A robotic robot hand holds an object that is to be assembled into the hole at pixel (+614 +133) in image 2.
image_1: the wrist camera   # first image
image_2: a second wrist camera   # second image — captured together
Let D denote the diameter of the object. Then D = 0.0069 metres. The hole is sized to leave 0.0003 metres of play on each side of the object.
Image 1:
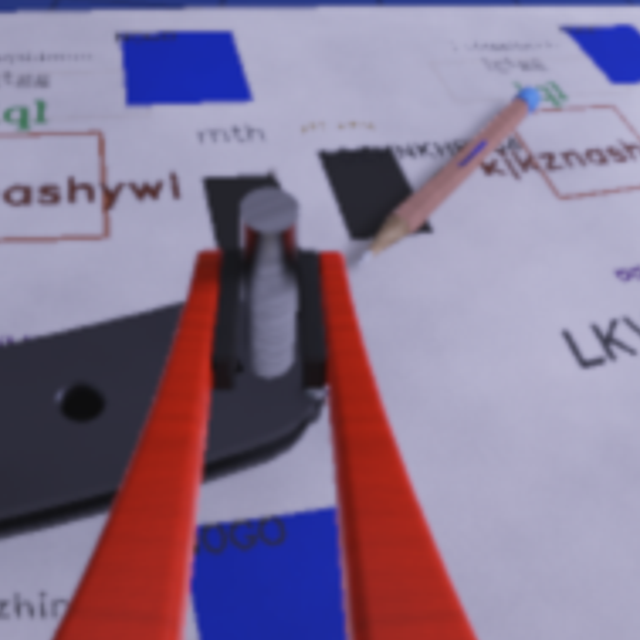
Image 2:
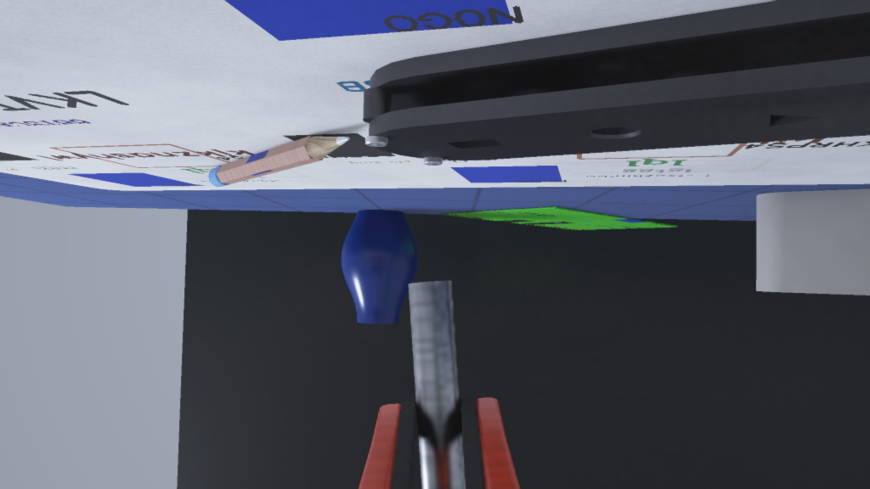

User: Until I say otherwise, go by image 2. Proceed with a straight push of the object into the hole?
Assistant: Not yet. Tilt the object's back end 6° left and 3° to the far side, pivoting on its tip. Shift the object 29.0 mm right and 7.7 mm to the far side. Then slide it straight in.
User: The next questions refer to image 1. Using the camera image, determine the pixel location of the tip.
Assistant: (268, 356)
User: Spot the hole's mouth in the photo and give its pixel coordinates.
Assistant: (80, 401)
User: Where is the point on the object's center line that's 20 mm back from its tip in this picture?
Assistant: (269, 273)
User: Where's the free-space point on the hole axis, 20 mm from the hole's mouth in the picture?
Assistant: (71, 333)
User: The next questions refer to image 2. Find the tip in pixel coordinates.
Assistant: (430, 282)
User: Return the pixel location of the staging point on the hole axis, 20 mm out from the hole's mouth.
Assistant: (612, 254)
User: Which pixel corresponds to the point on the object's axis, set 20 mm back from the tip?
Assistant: (439, 411)
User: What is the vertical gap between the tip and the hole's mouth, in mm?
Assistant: 25.2 mm
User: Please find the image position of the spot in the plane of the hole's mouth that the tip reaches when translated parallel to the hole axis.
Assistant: (433, 124)
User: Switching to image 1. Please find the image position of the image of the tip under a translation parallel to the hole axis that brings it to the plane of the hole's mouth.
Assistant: (253, 441)
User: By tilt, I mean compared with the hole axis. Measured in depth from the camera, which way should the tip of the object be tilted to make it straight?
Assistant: Toward the camera
